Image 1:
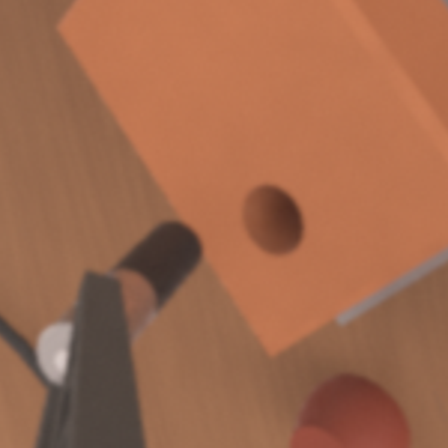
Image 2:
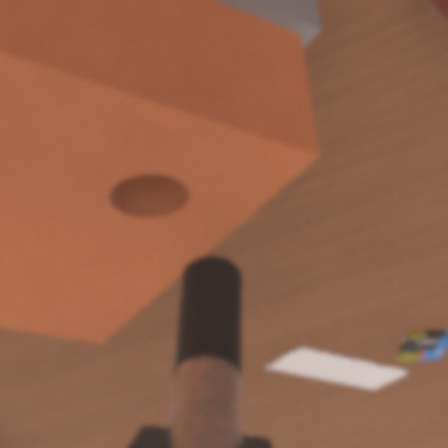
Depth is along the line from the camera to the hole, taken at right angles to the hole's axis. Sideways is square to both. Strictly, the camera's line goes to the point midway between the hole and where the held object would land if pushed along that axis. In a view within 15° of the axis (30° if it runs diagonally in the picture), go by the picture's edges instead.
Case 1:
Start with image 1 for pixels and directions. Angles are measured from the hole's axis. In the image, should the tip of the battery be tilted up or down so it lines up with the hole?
down
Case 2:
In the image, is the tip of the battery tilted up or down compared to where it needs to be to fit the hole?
up
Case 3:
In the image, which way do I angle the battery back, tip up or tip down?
Tip down
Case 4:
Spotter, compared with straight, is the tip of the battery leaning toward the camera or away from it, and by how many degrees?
Away from the camera, 18°
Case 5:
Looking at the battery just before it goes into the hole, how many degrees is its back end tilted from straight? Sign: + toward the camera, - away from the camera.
+18°
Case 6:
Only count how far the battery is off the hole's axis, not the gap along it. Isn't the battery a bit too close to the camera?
No
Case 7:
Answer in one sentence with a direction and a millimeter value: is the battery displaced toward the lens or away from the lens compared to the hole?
It is displaced 15.5 mm away from the lens.
